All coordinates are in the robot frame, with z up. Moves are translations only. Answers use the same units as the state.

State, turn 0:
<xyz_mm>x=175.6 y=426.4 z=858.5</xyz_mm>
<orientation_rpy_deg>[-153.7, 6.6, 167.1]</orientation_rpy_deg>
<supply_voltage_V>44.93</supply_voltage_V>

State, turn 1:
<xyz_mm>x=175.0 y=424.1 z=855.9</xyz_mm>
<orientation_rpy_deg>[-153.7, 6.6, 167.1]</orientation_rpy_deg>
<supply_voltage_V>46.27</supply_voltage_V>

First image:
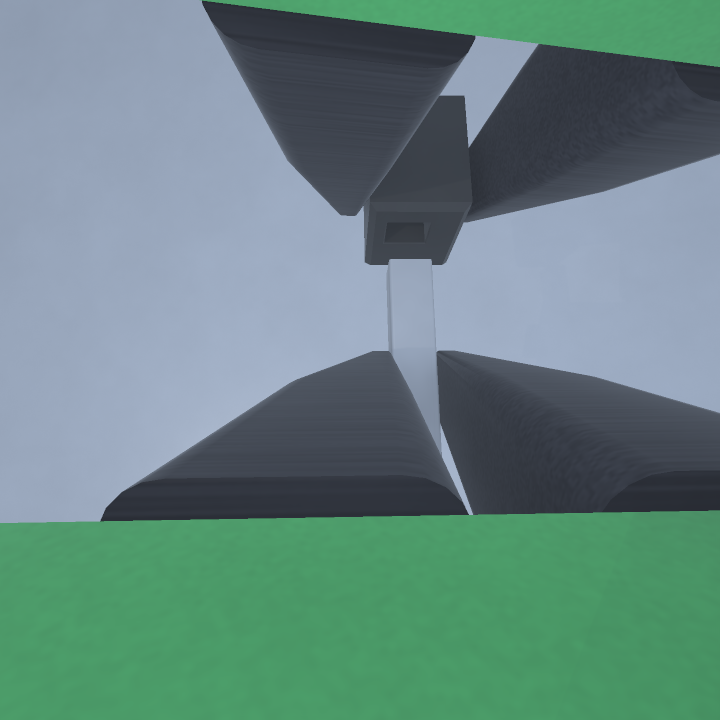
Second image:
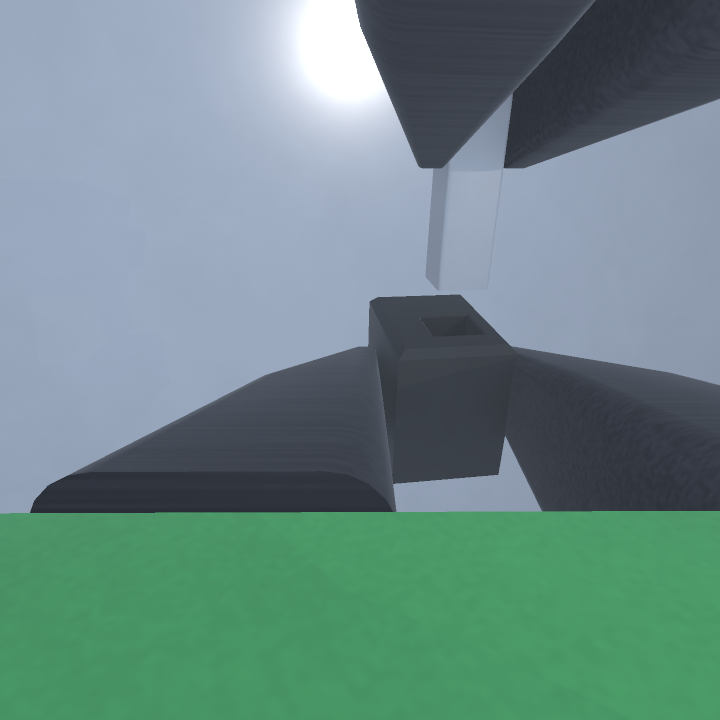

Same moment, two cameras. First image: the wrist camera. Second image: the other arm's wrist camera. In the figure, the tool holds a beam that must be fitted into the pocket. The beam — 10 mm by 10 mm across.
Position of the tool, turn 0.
x=175.6 y=426.4 z=858.5
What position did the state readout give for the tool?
x=175.0 y=424.1 z=855.9
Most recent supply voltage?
46.27 V
